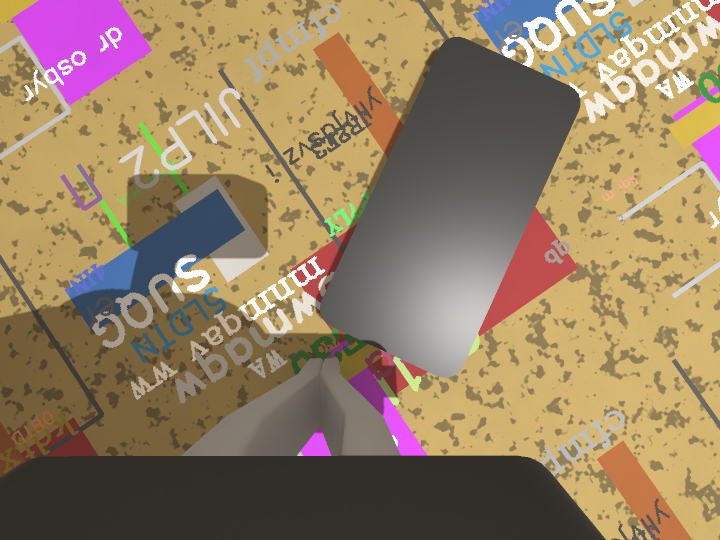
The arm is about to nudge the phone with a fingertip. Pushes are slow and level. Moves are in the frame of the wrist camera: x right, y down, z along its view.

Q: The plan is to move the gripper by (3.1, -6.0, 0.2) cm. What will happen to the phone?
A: It slides, and turns clockwise by about 10° (seen from above).
